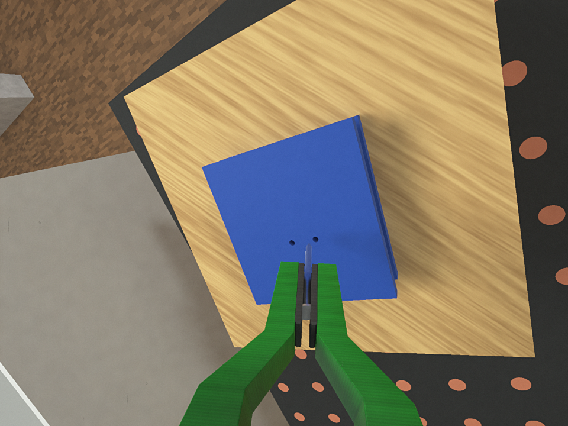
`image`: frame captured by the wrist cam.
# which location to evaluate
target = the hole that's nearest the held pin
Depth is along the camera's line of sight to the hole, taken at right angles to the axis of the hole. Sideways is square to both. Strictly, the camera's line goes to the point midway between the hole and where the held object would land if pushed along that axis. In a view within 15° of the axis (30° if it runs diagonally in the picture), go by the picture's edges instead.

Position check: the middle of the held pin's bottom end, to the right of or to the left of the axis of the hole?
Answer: left
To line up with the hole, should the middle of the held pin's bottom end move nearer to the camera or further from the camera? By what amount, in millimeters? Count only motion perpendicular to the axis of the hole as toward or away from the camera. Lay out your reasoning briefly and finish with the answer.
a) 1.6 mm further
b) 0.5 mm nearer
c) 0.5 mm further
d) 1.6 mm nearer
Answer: Tip at [308, 243], hole at [315, 239]
Gap along the axis ≈ 8.7 mm
Pushed straight in, it lands at [314, 235]
Its miss has a component of 2.9 px nearer to the camera
Scale that way ≈ 1.8 px/mm
Offset = 2.9 / 1.8 = 1.6 mm
So: a
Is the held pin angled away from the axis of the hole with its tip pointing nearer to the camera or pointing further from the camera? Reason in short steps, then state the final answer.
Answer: Tip at [308, 243]
30 mm back along its center line: [307, 282]
If it were straight, that would be at [285, 280]
The difference has a component of 9.0 px nearer to the camera
At about 2.19 px/mm, that's 9.0 / 2.19 = 4.1 mm
Its tail end leans asin(4.1 / 30) = 8° that way, so its tip points further from the camera
So: further
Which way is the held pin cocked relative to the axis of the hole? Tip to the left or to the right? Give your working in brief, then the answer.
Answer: Tip at [308, 243]
30 mm back along its center line: [307, 282]
If it were straight, that would be at [285, 280]
The difference has a component of 19.7 px to the right
At about 2.83 px/mm, that's 19.7 / 2.83 = 7.0 mm
Its tail end leans asin(7.0 / 30) = 13° that way, so its tip points to the left
So: left
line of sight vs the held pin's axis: 27 degrees
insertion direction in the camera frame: [0.35, -0.35, 0.87]
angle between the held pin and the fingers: 18 degrees
